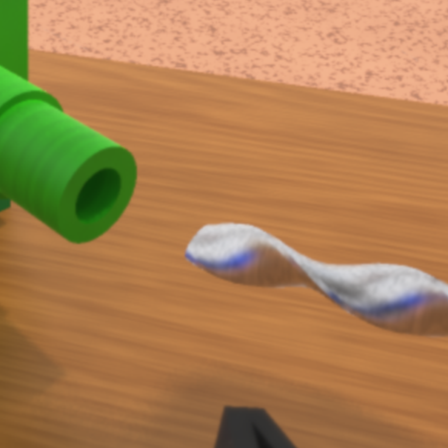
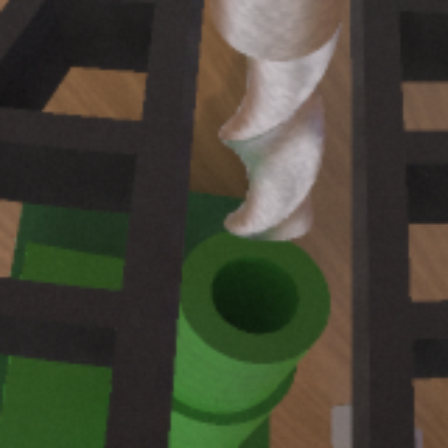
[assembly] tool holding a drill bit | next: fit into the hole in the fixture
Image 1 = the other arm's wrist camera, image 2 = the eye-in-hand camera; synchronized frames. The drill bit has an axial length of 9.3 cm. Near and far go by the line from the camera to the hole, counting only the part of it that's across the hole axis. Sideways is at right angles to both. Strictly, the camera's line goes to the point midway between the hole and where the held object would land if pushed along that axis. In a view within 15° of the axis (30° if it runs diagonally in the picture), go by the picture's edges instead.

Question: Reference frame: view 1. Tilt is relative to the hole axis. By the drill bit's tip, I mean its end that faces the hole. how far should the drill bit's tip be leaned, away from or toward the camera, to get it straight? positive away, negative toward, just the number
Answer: +5°

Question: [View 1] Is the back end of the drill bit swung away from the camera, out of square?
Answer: Yes

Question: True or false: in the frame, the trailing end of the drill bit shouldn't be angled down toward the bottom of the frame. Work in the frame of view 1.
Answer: False

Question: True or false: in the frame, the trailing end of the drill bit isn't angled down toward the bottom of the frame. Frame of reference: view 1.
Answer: True

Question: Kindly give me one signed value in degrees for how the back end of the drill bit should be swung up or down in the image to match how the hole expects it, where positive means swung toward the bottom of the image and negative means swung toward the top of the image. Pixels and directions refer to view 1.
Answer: +15°

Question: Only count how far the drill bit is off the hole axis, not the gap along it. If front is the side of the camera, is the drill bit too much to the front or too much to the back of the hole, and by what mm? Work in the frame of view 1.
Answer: Too much to the back, 2.7 mm.

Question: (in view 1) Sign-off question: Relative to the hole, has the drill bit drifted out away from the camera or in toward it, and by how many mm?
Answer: Out away from the camera, 2.7 mm

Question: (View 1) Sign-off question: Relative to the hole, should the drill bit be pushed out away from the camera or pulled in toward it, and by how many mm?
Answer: In toward the camera, 2.7 mm

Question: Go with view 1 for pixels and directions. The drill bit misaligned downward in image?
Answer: No

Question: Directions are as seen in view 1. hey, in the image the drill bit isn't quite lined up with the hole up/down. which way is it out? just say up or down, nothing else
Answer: up
